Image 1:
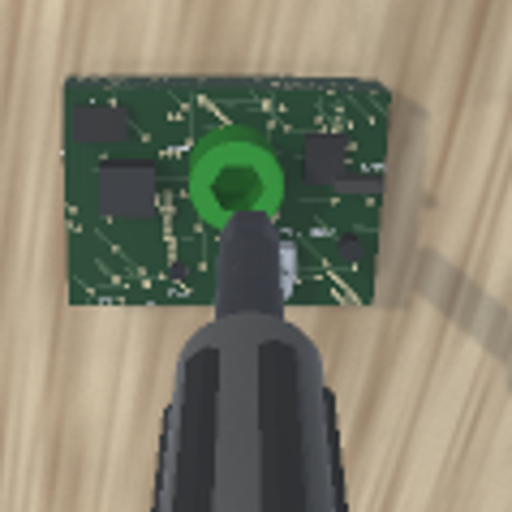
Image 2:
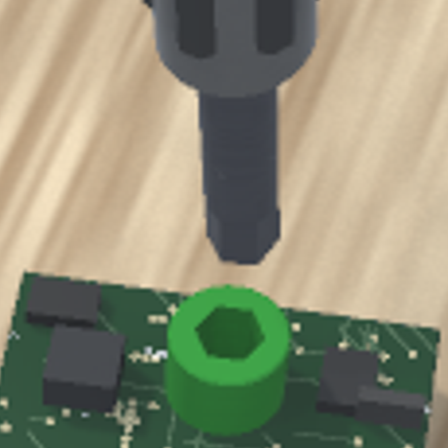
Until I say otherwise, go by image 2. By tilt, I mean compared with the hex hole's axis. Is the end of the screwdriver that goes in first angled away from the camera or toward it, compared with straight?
away
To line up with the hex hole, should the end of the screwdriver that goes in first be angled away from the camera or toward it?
toward
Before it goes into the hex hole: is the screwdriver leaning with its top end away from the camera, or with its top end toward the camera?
toward
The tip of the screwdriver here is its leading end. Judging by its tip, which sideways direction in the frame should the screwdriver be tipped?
Left
